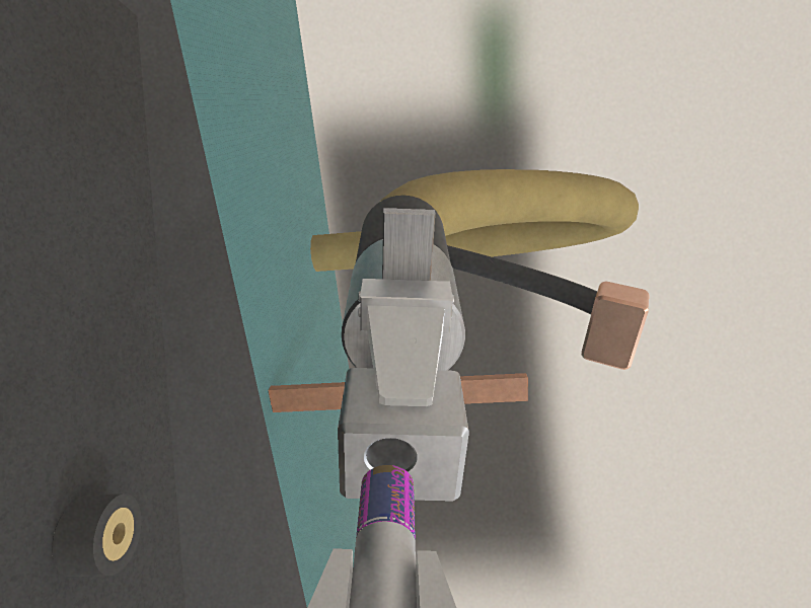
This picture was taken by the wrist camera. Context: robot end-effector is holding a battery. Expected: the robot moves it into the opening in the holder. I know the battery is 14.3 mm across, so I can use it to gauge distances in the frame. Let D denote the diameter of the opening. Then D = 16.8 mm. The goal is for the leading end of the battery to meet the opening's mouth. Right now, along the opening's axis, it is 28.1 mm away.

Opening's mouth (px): x=390, y=457
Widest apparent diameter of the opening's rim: 49 px
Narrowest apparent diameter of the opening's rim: 35 px
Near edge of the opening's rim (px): x=391, y=439
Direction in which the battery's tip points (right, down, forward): [0.00, -0.43, 0.90]
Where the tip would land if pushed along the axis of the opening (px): x=389, y=413

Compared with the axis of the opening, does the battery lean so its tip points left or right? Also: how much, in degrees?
0 degrees

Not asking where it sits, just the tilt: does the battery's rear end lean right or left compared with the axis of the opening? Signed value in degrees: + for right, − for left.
0

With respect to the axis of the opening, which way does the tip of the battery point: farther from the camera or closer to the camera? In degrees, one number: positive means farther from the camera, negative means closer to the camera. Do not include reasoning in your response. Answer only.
4

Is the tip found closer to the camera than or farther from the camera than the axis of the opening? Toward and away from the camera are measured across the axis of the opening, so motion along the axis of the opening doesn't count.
Closer

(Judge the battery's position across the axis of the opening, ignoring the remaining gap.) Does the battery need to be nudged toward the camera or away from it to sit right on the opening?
Away from it
